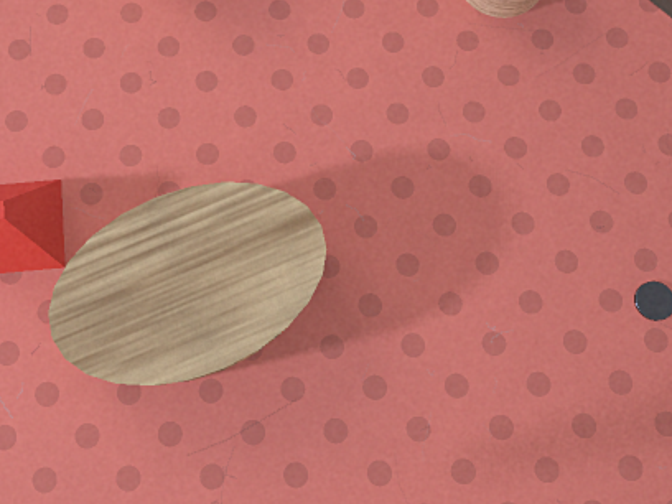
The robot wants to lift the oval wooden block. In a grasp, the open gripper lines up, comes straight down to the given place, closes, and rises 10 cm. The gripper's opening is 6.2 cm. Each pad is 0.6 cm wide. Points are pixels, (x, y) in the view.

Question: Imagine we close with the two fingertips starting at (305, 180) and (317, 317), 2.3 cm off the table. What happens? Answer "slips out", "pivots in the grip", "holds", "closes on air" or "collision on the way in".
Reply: slips out
